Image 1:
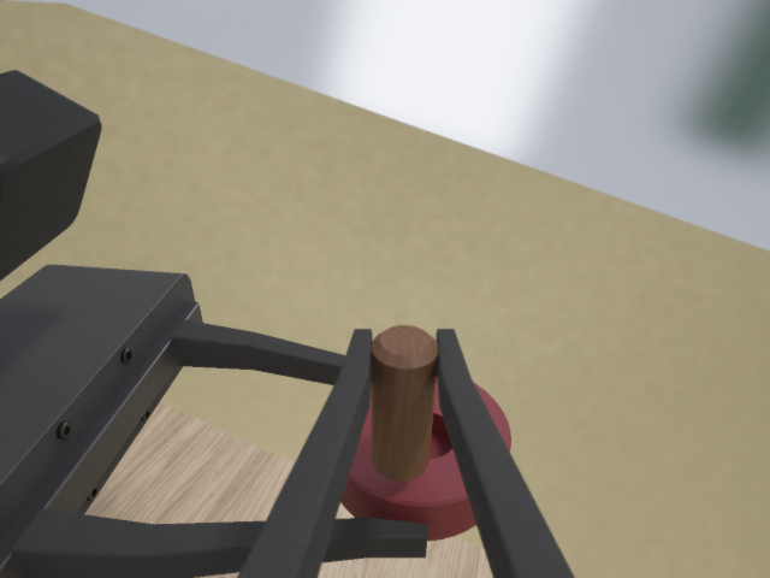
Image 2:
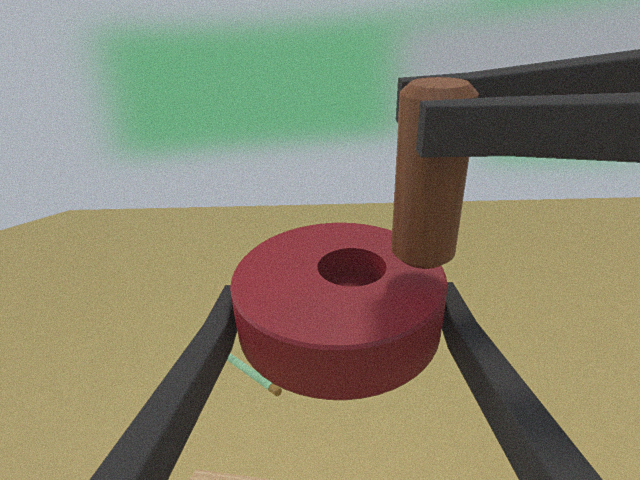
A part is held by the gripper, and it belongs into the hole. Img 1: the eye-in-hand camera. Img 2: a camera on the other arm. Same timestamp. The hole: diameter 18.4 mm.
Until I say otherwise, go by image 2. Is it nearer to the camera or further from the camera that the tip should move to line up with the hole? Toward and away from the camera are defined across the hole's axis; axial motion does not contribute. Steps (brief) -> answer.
Image 2: tip at (422, 255), hole at (351, 266)
Image 1: tip at (399, 462), hole at (425, 434)
Let g be the gap along the axis, d the offset away from image 2's camera, and s the offset to the right in image 2
s ≈ 17.5 mm
In image 2 it looks 2.6 mm out along the axis: 0.83 g + 0.55 d - 0.05 s = 2.6
In image 1 it looks -6.1 mm across the axis (right is positive): 0.99 d - 0.11 s = -6.1
Solving: g = 7.0 mm, d = -4.2 mm
Final answer: Further
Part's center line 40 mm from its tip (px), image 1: (405, 340)
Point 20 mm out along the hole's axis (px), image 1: (429, 383)
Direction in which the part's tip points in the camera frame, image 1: [-0.02, 0.85, 0.53]
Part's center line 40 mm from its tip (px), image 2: (439, 83)
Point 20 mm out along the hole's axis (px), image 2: (351, 197)
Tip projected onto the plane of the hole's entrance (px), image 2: (419, 279)
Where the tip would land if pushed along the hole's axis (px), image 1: (398, 479)
